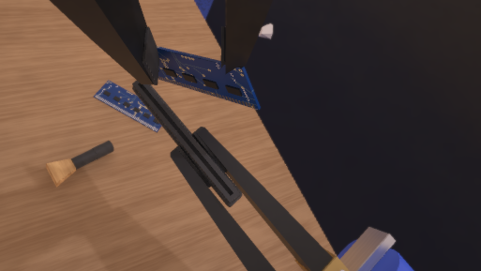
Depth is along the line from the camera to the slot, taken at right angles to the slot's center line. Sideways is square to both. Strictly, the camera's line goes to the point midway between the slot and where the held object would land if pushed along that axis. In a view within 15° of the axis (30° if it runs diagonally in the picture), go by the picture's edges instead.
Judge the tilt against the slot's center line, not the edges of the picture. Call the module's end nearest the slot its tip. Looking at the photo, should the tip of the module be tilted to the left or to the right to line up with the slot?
To the left.
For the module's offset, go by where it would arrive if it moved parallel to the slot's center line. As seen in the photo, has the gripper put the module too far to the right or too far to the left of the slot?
It has put it too far to the right.
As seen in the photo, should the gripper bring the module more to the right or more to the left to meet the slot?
It should bring it more to the left.
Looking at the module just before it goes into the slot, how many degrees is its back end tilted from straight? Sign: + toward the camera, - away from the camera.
-25°
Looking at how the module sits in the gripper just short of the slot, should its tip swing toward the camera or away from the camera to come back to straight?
Its tip should swing 25° away from the camera.
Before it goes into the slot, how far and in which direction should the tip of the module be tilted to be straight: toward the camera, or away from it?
25° away from the camera
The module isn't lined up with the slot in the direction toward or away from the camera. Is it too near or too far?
Too far
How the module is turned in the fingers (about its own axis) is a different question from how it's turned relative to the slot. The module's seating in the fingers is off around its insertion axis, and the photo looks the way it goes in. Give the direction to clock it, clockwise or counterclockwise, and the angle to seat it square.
counterclockwise, 31°
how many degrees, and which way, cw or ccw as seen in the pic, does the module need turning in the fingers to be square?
31° ccw
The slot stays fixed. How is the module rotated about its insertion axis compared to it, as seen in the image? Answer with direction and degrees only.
counterclockwise 21 degrees
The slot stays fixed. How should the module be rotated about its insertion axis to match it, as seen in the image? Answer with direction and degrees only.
clockwise 21 degrees
